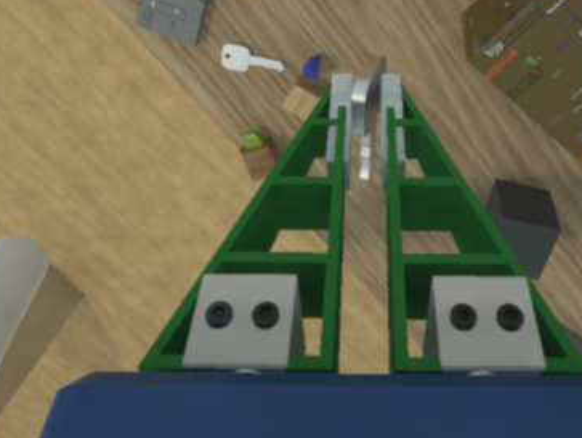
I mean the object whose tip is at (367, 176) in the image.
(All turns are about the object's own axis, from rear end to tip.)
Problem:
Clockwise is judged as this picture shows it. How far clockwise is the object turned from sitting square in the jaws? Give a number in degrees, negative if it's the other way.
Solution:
19

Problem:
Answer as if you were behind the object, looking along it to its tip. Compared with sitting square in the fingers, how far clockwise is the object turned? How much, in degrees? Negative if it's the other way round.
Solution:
19

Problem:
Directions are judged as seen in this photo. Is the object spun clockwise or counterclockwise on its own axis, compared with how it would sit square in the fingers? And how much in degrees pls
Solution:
clockwise, 19°

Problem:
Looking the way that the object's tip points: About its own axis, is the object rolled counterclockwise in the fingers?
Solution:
no
